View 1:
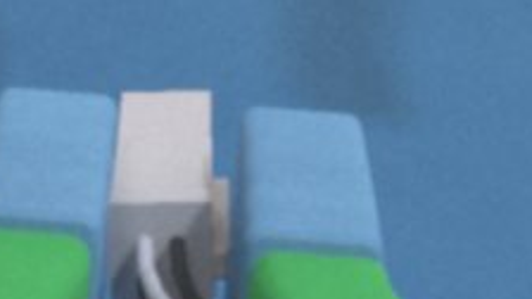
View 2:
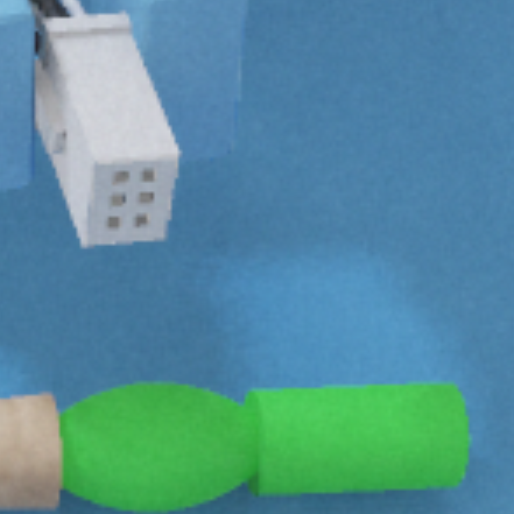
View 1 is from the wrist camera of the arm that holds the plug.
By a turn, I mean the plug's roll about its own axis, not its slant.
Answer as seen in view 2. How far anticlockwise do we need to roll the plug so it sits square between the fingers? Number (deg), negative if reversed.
5.6
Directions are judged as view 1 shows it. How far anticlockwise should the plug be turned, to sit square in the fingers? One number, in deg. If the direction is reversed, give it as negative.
-5.6
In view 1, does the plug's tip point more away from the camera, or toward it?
away
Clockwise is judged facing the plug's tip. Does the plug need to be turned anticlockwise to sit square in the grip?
yes
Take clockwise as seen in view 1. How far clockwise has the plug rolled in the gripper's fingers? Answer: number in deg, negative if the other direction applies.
-5.6
